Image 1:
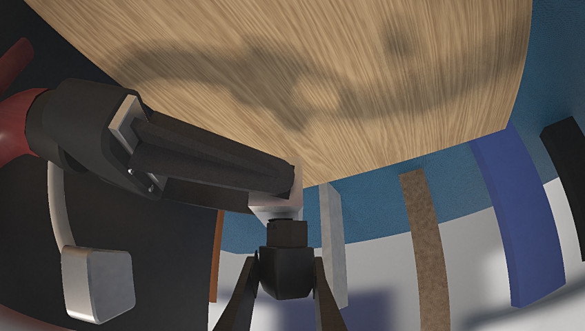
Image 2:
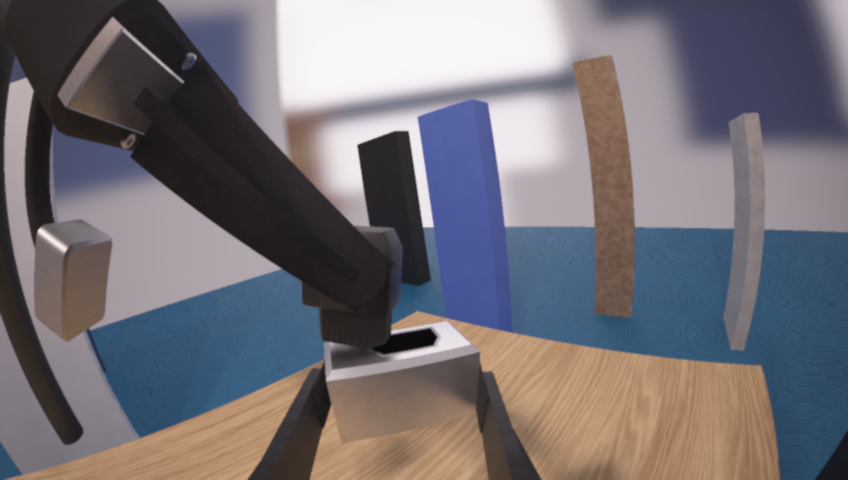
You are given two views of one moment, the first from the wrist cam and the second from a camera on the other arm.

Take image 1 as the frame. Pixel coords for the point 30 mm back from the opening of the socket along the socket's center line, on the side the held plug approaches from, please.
[280, 273]
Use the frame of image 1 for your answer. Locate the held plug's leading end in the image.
[284, 222]
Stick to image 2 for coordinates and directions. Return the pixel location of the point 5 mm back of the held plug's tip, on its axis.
[352, 323]
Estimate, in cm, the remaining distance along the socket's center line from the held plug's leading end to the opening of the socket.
0.3 cm
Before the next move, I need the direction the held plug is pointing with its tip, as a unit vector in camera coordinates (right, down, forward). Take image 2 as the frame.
[-0.06, 0.99, 0.13]
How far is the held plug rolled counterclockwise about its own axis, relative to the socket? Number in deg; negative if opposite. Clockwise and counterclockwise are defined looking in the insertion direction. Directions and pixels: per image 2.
-26
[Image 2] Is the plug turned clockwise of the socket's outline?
Yes.
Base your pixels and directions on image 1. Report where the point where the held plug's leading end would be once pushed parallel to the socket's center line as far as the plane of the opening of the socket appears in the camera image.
[284, 216]
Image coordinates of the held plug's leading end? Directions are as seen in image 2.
[353, 337]
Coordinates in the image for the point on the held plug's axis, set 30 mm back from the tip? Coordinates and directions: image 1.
[284, 280]
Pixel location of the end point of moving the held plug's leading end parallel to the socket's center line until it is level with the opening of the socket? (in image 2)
[354, 345]
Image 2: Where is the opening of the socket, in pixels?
[403, 341]
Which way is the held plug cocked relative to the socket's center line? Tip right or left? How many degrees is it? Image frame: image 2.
Left, 6°
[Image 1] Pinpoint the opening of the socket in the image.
[281, 222]
